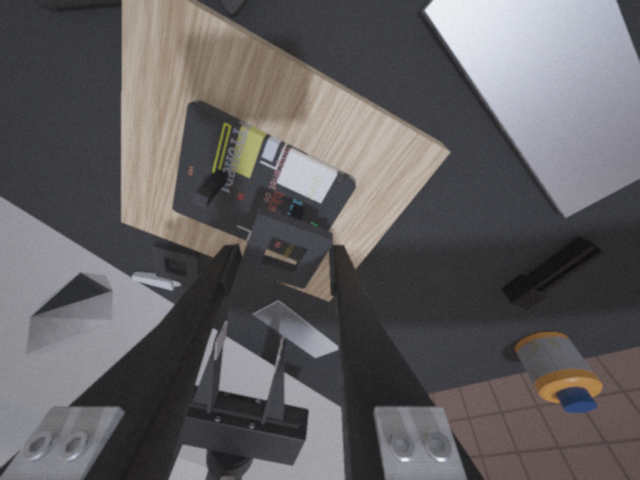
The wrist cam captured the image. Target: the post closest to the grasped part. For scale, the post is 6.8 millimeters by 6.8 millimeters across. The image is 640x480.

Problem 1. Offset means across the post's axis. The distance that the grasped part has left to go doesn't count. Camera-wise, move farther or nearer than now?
Nearer
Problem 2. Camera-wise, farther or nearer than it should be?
Farther
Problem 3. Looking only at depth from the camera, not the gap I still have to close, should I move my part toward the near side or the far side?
Toward the near side.
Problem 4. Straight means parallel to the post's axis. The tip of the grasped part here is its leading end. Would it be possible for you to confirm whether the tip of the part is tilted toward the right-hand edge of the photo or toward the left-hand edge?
It is tilted toward the left-hand edge.
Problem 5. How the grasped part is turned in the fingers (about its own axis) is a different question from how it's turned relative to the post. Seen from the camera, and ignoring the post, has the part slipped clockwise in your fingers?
Yes
